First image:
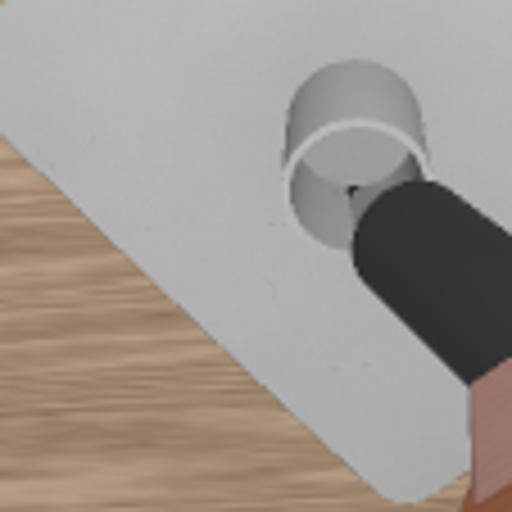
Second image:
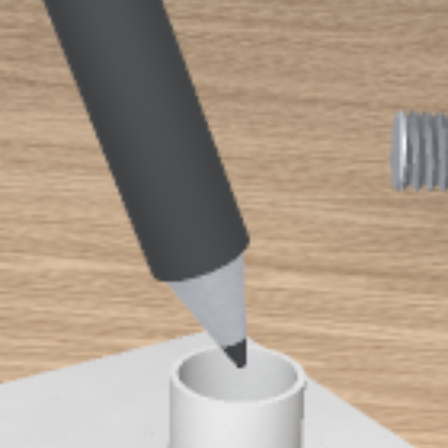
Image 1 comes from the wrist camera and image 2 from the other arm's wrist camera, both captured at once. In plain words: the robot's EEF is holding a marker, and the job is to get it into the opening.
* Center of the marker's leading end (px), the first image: (352, 190)
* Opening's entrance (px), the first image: (357, 190)
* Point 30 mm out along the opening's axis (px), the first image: (363, 286)
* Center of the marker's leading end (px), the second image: (242, 365)
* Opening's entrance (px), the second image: (237, 374)
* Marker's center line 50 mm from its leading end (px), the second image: (131, 75)
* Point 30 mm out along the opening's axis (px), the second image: (244, 196)
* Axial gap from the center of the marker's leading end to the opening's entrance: 2.1 mm
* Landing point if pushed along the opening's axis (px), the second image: (241, 377)
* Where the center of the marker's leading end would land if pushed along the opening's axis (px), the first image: (352, 184)
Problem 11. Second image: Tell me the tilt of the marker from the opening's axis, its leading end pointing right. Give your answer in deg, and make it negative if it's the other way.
+21
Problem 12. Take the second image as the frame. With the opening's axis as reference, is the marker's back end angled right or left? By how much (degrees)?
Left, 21 deg
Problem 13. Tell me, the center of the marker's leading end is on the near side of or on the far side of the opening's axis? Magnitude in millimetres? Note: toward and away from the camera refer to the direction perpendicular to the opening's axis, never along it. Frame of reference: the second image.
Near side, 1.0 mm
